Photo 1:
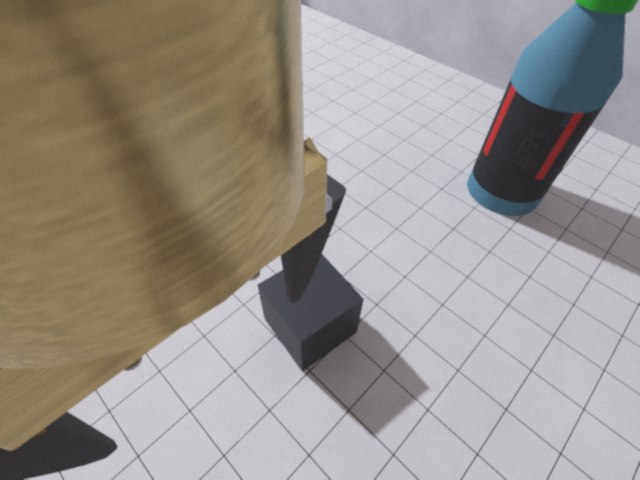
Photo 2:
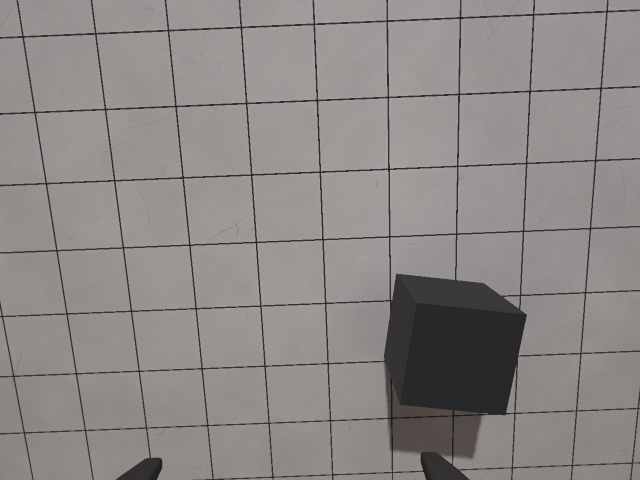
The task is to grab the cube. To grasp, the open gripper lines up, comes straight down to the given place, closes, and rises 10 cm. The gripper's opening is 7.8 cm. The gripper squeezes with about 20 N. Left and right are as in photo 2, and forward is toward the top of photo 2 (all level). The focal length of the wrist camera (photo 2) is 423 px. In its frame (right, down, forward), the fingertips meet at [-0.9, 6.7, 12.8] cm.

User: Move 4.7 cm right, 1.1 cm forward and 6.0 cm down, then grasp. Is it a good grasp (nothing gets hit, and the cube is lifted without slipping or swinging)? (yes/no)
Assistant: yes
